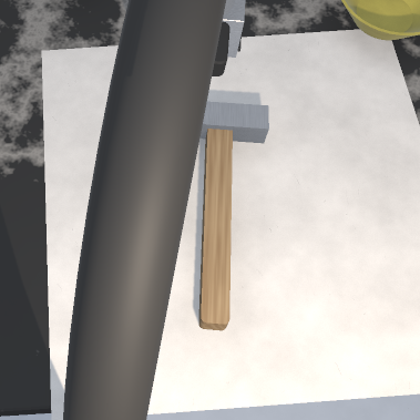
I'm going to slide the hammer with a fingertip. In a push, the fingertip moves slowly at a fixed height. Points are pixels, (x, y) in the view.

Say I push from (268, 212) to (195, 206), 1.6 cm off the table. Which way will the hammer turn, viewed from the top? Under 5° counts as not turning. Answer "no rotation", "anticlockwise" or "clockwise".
clockwise
